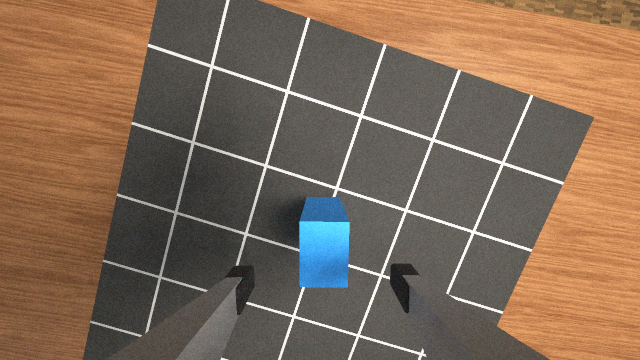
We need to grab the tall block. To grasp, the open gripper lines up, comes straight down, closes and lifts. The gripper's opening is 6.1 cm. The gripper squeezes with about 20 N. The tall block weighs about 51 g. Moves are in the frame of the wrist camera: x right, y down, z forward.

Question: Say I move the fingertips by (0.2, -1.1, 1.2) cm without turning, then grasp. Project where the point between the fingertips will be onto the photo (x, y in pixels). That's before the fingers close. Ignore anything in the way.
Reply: (324, 243)

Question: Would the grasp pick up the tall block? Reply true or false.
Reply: false

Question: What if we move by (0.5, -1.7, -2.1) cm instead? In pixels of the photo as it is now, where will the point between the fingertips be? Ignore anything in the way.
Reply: (336, 251)

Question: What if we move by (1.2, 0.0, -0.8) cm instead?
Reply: (351, 283)

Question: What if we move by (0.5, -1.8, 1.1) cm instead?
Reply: (331, 230)

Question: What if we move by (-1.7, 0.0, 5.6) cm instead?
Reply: (297, 241)

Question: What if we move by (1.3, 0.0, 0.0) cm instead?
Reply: (350, 275)

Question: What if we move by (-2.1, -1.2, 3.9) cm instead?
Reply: (288, 229)

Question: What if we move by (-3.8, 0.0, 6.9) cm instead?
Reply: (271, 236)

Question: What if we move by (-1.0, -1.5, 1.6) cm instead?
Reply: (302, 233)
